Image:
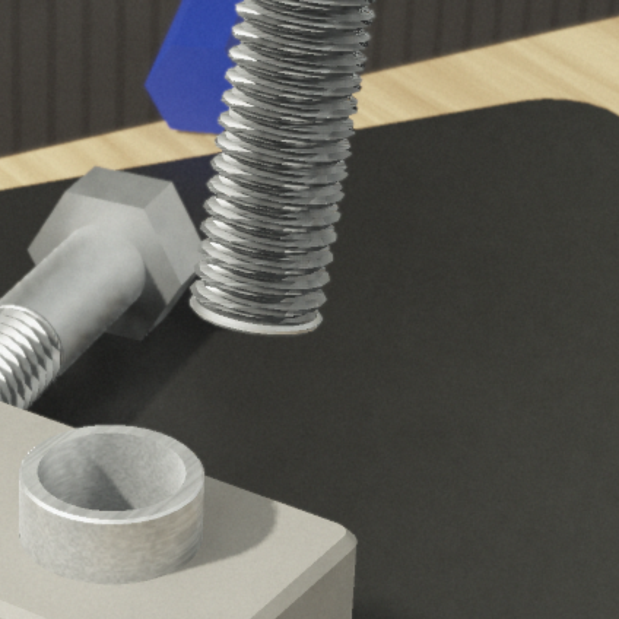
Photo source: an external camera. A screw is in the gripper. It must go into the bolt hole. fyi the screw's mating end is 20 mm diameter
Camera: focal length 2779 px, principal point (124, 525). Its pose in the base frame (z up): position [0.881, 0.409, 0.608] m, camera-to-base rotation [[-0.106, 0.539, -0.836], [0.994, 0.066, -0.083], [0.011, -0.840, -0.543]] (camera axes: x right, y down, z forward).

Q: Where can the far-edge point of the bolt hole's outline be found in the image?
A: (114, 433)
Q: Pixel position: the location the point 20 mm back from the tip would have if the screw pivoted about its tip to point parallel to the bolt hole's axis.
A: (259, 192)
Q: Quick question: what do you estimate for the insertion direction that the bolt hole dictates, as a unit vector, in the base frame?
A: [0.00, 0.00, -1.00]
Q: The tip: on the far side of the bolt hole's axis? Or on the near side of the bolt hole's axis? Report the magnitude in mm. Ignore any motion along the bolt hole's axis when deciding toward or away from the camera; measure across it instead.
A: 24.7 mm to the far side
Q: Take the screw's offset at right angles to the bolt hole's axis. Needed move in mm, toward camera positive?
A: 24.7 mm
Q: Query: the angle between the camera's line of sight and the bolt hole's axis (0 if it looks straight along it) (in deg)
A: 58
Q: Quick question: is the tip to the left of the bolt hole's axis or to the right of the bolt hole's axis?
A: Right
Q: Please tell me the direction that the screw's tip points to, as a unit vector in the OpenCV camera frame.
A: [-0.14, 0.91, 0.38]
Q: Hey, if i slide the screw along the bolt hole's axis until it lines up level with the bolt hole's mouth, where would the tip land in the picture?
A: (251, 387)
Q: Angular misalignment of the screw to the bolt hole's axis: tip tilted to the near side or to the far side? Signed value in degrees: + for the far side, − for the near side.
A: -11
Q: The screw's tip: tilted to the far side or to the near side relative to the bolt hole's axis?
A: Near side
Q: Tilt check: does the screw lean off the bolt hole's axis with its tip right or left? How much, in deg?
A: 7° left
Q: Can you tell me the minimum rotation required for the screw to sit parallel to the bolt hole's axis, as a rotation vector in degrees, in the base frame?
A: [6, 11, 0]
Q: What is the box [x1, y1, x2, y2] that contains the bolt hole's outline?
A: [37, 433, 185, 511]
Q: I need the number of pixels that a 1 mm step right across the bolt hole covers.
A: 7.1
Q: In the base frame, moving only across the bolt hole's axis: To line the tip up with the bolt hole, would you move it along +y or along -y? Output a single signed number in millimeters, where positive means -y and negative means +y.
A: 18.1
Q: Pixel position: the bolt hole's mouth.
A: (111, 471)
